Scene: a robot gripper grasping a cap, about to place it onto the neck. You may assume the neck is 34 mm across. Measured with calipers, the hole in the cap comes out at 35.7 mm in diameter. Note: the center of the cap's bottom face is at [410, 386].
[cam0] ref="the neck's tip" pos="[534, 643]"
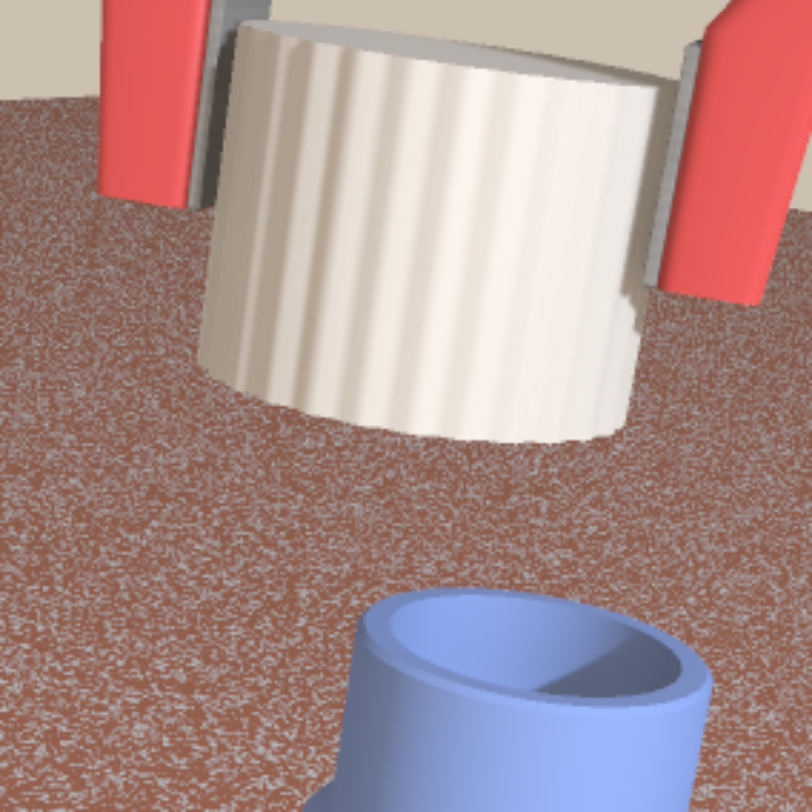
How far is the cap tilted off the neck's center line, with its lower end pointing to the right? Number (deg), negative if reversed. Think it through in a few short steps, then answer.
Lower end at [410, 386]
30 mm back along its center line: [460, 64]
If it were straight, that would be at [457, 64]
The difference has a component of 2.8 px to the right
At about 11.0 px/mm, that's 2.8 / 11.0 = 0.3 mm
Its top leans asin(0.3 / 30) = 1° that way, so its lower end points to the left
=> -1
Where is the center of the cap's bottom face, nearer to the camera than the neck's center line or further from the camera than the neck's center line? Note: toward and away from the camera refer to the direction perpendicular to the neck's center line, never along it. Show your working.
Lower end at [410, 386], neck at [534, 643]
Gap along the axis ≈ 21.3 mm
Pushed straight on, it lands at [379, 597]
Its miss has a component of 21.3 px further from the camera
Scale that way ≈ 3.14 px/mm
Offset = 21.3 / 3.14 = 6.8 mm
=> Further
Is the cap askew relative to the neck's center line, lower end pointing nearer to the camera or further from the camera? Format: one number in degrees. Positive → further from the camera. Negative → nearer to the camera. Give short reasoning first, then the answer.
If it were straight, the cap would be seen about 78° from end-on
It's seen about 78° from end-on
Its top leans 78 - 78 = 0°
=> 0
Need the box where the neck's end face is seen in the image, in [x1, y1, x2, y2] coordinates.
[365, 587, 707, 707]
